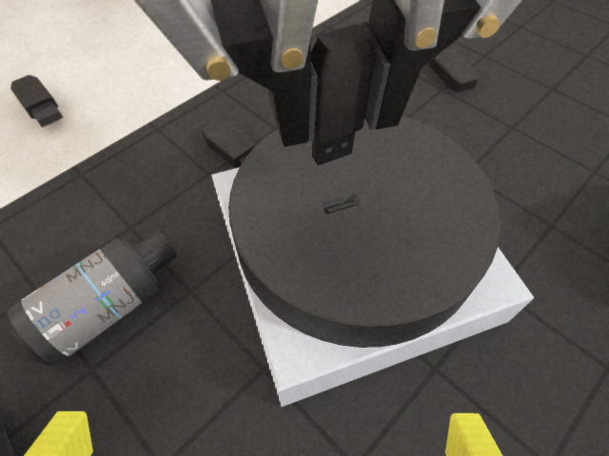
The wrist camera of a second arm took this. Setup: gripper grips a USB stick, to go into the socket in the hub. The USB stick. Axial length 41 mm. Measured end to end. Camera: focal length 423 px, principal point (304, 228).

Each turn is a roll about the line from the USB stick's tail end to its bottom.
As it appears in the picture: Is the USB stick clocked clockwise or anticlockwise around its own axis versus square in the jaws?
anticlockwise
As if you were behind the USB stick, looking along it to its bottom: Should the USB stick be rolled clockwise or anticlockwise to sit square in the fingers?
clockwise
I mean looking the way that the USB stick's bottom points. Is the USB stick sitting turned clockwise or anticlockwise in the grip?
anticlockwise
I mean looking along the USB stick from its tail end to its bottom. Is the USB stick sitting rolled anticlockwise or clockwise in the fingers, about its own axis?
anticlockwise
